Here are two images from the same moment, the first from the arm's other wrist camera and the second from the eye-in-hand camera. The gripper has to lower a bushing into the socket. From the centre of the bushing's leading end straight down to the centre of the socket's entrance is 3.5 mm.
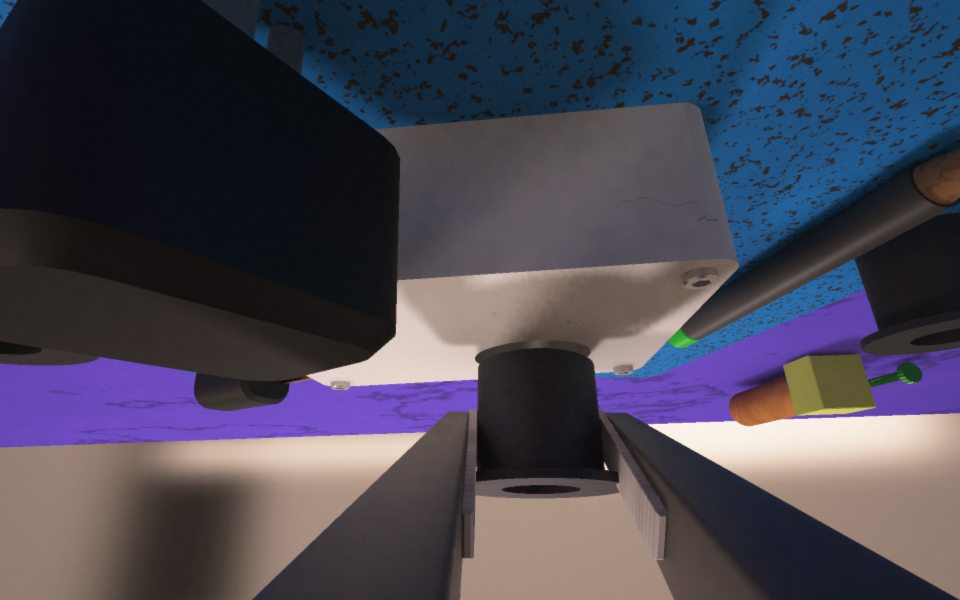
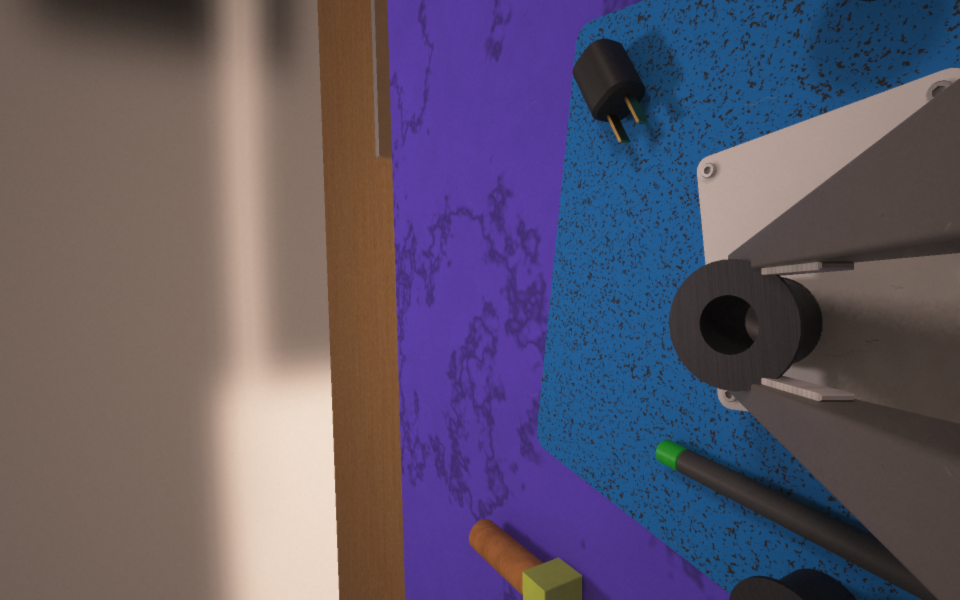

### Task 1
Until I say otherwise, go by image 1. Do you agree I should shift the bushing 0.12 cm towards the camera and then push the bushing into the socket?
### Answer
Not yet. That move goes the wrong way. Swing the bushing's tail end 6° away from the camera, pivoting on its leading end. Shift the bushing 0.12 cm away from the camera. Then guide it straight in.
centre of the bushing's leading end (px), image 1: (535, 369)
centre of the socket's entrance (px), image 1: (532, 356)
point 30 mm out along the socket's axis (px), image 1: (542, 484)
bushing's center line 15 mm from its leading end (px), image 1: (538, 431)
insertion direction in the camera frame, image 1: [-0.04, -0.93, 0.36]
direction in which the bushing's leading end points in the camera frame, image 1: [0.01, -0.89, 0.46]
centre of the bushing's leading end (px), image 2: (772, 322)
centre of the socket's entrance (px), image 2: (774, 320)
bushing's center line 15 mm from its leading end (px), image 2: (749, 323)
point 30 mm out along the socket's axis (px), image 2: (717, 326)
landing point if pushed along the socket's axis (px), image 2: (778, 321)
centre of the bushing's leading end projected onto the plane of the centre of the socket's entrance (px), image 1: (534, 355)
